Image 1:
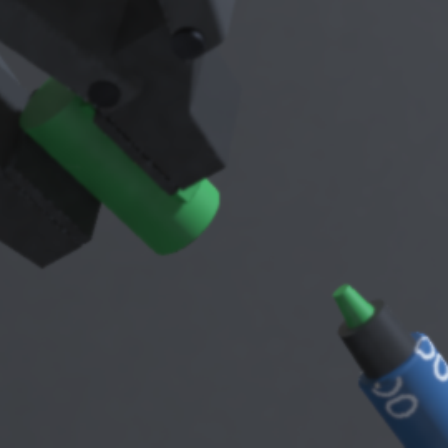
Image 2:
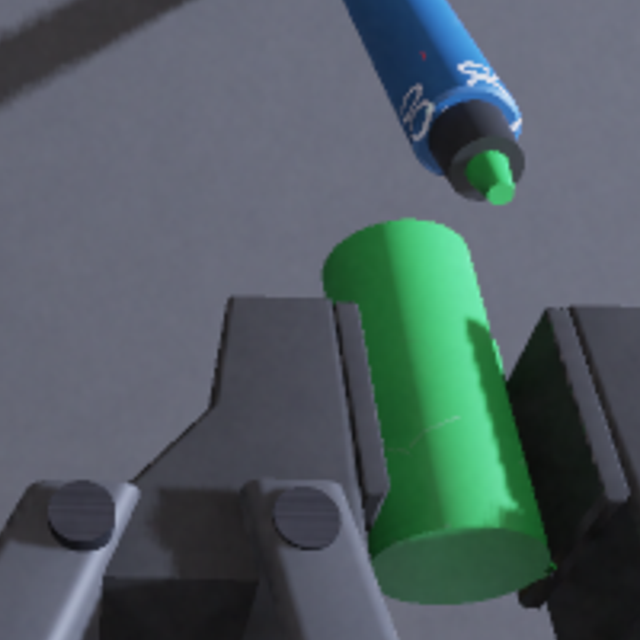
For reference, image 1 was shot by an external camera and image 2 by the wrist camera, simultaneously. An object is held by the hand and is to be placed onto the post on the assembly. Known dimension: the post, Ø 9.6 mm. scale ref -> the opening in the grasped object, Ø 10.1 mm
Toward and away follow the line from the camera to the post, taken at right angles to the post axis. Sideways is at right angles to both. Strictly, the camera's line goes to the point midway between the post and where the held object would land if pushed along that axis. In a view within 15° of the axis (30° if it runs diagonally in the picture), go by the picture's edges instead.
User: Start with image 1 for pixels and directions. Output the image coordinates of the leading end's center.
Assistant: (186, 221)
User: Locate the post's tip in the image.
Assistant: (340, 290)
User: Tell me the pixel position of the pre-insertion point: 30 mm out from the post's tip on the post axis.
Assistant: (228, 138)
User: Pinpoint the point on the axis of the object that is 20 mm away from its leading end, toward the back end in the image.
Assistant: (101, 139)
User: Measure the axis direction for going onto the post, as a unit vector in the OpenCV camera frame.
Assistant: [0.54, 0.80, 0.26]
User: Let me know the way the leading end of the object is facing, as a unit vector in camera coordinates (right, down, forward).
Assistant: [0.56, 0.67, 0.48]
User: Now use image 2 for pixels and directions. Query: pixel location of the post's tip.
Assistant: (501, 194)
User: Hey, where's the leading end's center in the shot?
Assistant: (394, 266)
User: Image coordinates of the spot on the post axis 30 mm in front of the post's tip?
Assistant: (599, 367)
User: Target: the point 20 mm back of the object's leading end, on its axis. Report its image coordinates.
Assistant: (432, 449)
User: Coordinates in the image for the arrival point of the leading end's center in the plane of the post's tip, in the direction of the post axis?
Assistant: (354, 160)
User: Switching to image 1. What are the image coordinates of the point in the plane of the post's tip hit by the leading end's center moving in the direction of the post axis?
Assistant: (260, 320)
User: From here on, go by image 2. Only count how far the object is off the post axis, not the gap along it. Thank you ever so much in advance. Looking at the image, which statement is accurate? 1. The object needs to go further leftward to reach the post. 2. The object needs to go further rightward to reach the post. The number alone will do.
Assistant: 2
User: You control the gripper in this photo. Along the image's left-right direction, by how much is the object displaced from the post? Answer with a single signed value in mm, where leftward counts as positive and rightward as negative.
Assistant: +12.5 mm
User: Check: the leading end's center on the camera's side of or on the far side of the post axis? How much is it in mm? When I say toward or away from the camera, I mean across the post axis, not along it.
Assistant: 12.2 mm to the camera's side
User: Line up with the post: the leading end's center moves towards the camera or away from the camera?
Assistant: away
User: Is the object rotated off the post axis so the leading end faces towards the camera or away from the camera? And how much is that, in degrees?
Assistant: 12° towards
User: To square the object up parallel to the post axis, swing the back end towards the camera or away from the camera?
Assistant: towards
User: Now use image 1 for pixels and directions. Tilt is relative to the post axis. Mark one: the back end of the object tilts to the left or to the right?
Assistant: left
